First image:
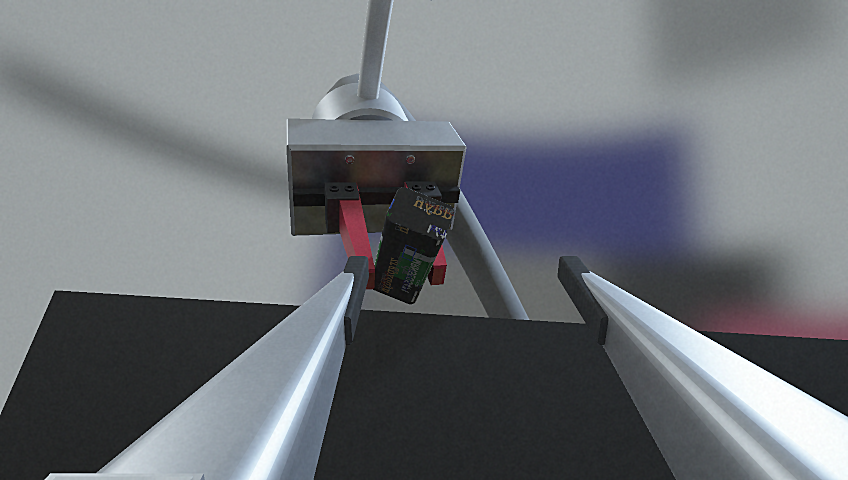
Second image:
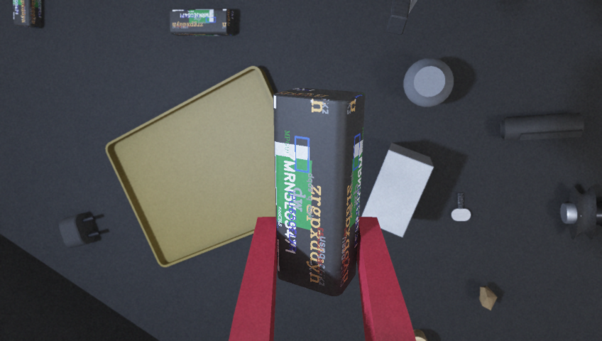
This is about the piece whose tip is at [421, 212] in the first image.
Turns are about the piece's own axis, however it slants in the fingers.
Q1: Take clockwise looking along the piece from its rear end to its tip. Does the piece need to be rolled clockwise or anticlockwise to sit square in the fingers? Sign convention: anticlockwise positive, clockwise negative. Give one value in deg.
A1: -28
